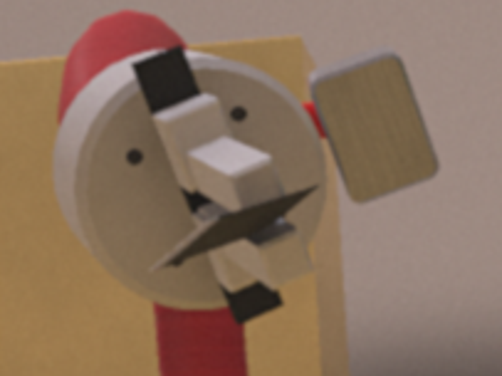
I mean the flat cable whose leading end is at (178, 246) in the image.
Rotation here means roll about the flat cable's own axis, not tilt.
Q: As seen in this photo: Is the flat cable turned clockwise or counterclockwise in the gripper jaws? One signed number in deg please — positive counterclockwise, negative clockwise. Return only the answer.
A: 23
